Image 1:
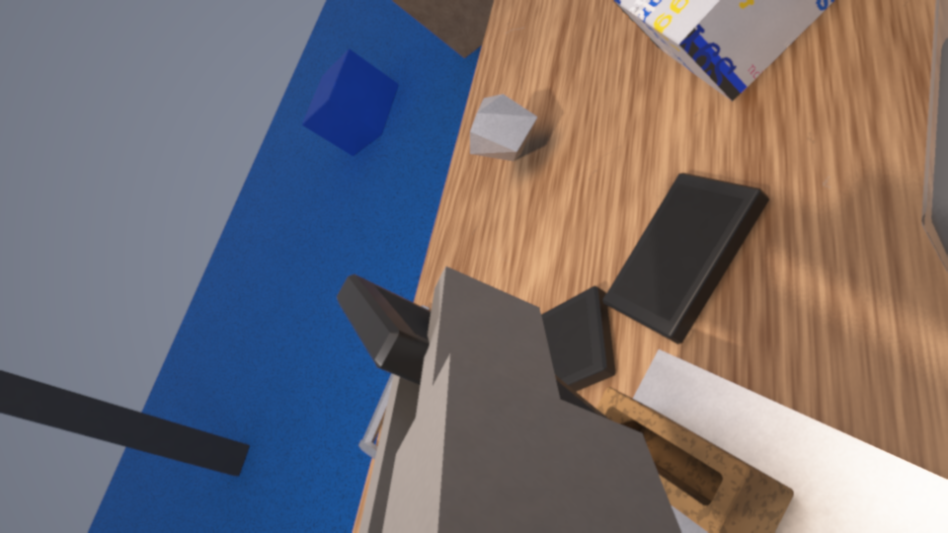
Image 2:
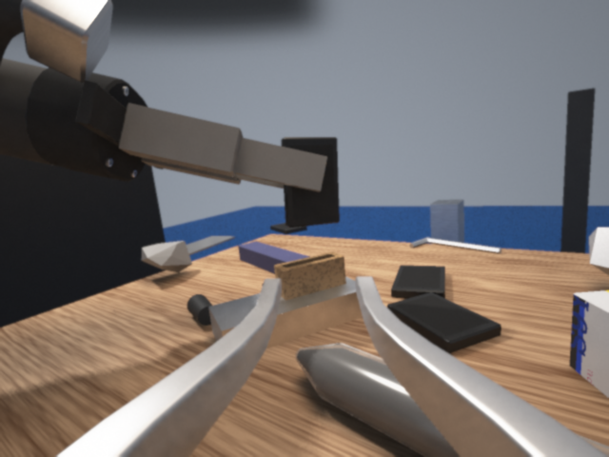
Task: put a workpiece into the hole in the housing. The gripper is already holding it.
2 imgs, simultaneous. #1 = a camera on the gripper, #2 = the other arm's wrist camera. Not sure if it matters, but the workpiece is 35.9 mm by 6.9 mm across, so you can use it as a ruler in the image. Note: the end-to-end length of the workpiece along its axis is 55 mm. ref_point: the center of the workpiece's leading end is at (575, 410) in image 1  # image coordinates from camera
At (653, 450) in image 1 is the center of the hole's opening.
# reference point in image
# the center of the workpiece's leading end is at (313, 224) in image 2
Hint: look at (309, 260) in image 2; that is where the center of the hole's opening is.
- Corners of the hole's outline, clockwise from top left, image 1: (609, 404), (725, 475), (708, 508), (596, 430)
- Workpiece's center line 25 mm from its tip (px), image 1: (488, 370)
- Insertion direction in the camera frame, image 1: [0.75, 0.43, 0.51]
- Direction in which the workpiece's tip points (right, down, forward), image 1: [0.78, 0.43, 0.45]
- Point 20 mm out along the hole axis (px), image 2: (306, 230)
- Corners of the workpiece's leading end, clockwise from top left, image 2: (287, 226), (334, 222), (338, 222), (289, 227)
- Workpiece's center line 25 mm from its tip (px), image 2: (311, 186)
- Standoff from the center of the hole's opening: 23.2 mm
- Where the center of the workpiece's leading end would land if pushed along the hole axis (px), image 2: (316, 259)
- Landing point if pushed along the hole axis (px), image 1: (639, 439)
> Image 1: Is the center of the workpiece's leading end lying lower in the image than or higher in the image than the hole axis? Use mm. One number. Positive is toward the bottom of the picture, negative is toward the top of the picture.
-0.9
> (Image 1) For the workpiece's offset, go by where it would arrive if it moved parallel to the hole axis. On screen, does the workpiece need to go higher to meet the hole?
No
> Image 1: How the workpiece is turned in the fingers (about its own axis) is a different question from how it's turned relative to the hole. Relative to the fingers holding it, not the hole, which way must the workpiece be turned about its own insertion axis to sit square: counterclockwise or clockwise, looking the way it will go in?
Clockwise
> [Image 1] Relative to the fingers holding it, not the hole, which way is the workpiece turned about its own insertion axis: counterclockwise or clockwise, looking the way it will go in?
Counterclockwise
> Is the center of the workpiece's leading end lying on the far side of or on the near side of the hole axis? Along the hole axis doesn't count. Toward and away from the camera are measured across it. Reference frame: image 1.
Far side
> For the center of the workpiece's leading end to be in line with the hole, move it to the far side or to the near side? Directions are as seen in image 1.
Near side
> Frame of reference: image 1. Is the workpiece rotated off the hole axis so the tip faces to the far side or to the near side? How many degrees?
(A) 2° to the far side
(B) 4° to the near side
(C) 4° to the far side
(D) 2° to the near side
B
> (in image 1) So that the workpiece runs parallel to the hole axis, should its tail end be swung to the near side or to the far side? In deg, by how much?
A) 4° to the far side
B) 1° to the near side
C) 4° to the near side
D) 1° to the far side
C
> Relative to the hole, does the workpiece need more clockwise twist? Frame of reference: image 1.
No.
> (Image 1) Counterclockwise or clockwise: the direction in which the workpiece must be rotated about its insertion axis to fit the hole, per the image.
counterclockwise
